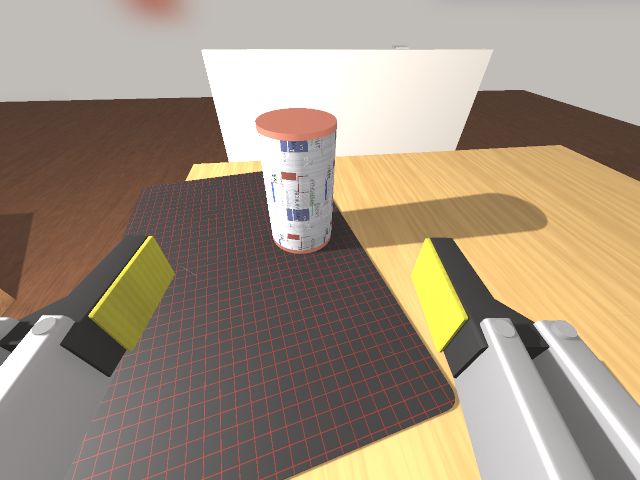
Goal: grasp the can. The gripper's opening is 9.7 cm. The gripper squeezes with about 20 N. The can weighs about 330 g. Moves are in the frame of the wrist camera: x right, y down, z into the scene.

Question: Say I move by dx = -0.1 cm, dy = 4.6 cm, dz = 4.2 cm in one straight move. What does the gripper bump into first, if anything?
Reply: Nothing

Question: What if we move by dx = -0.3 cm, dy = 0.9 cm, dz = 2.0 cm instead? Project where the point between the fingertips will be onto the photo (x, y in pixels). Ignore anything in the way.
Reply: [289, 274]

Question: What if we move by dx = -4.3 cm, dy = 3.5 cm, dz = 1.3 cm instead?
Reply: [197, 334]

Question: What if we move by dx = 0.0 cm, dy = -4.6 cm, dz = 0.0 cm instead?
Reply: [291, 138]

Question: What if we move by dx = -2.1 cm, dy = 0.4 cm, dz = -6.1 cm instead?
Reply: [100, 313]

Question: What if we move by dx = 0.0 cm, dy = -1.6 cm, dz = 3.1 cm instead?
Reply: [298, 220]

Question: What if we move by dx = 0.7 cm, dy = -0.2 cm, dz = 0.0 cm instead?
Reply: [309, 252]

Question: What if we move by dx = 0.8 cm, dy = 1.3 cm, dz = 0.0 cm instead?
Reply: [311, 289]

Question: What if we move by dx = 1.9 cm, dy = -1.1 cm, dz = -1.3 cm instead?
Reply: [345, 225]
